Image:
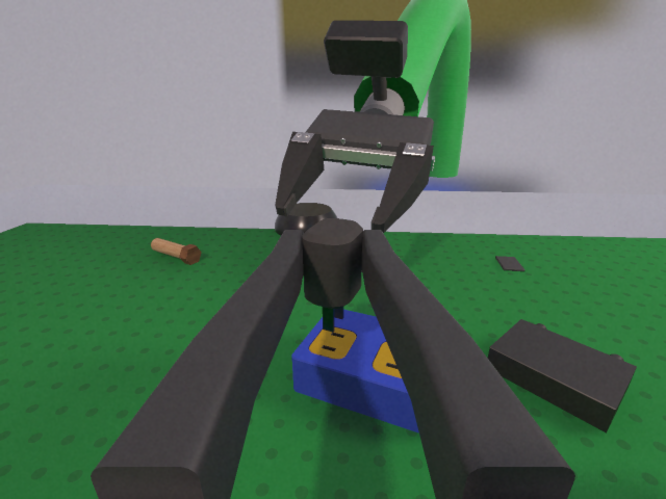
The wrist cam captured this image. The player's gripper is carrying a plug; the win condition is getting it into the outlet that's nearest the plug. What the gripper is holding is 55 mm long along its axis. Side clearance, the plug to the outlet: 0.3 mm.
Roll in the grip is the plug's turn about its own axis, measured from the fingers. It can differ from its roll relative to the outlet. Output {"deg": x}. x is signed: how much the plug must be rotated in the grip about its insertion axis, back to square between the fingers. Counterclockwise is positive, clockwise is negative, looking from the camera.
{"deg": 23}

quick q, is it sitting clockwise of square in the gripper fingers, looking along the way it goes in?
yes

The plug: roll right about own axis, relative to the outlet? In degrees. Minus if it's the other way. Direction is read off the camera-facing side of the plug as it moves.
0

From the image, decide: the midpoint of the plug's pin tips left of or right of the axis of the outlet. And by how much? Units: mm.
0.0 mm

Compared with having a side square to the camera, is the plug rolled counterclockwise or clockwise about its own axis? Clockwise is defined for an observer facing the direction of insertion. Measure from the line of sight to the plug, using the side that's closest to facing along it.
clockwise
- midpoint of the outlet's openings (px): [333, 341]
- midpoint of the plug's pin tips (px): [333, 324]
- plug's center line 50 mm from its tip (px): [333, 237]
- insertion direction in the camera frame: [0.00, 0.92, 0.39]
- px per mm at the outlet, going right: 1.8
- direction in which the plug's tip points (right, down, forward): [0.00, 0.92, 0.39]
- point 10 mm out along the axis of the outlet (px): [333, 326]
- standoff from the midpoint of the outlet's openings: 11.3 mm
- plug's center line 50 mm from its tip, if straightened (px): [333, 237]
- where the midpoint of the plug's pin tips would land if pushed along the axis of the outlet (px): [333, 341]
